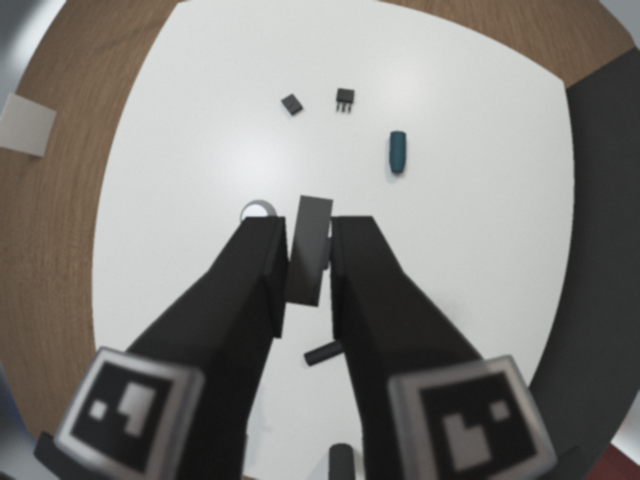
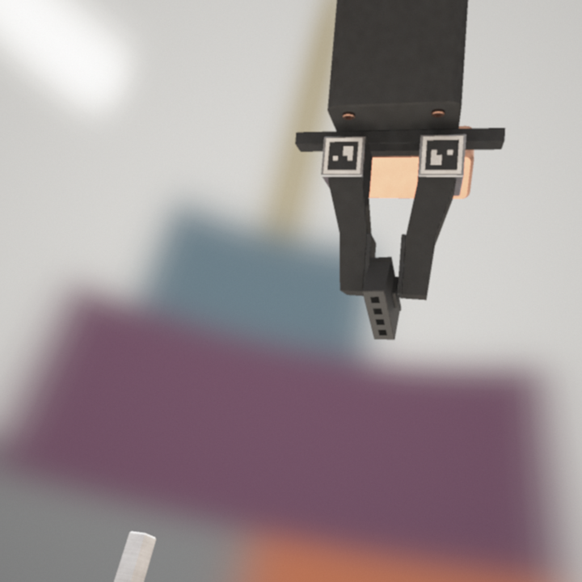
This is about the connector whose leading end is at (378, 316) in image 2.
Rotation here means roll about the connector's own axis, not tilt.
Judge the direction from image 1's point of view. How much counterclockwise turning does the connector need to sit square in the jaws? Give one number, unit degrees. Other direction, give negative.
8
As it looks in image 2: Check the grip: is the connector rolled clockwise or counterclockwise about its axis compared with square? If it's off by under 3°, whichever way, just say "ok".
counterclockwise
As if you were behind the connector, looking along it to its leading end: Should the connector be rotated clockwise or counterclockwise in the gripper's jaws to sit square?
counterclockwise
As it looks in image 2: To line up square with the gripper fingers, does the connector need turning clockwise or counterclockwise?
clockwise
